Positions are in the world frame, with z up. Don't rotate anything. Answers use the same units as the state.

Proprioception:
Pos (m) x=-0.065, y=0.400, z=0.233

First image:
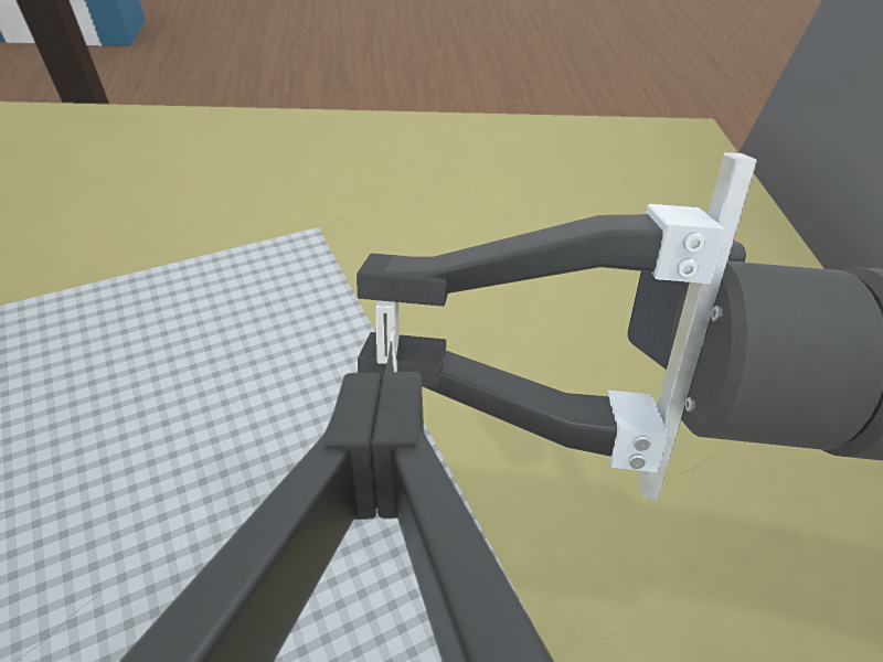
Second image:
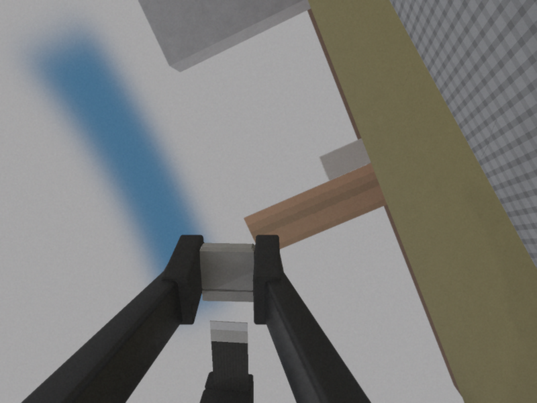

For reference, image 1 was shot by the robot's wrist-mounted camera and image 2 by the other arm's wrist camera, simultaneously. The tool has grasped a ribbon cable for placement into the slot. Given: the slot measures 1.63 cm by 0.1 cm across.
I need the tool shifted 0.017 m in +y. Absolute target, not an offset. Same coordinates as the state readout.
x=-0.065, y=0.417, z=0.233
